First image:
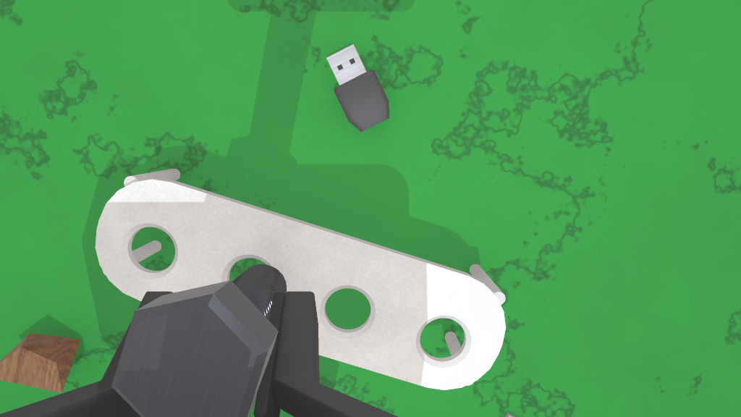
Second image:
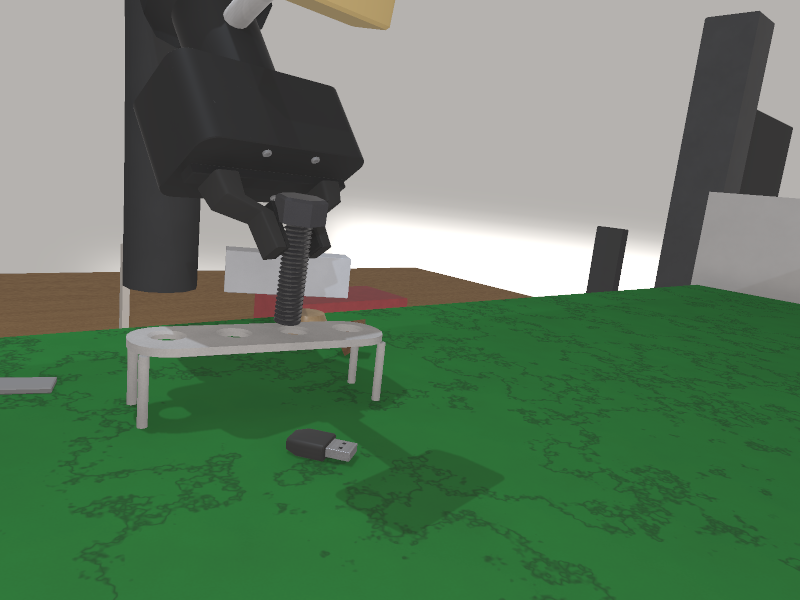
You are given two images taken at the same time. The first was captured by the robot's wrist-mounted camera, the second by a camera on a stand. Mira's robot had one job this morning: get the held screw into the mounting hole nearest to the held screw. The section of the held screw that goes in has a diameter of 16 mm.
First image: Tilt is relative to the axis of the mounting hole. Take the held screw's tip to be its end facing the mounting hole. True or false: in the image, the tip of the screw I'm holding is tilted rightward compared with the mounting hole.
False

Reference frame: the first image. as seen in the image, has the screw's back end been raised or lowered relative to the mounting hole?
it's been raised.

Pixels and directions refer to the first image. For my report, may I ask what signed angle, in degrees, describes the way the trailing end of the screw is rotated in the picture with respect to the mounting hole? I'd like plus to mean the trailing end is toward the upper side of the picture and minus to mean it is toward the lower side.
+6°
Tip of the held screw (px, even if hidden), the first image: (262, 287)
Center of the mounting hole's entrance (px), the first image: (249, 282)
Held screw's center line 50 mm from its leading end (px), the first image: (221, 333)
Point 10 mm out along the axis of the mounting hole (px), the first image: (241, 291)
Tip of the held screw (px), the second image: (287, 321)
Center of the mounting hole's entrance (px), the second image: (294, 330)
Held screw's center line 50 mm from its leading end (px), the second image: (297, 236)
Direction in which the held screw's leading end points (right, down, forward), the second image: [-0.17, 0.95, 0.28]
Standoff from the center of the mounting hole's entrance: 6.0 mm
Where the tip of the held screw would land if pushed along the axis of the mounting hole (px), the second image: (286, 331)
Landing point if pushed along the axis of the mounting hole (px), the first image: (266, 281)
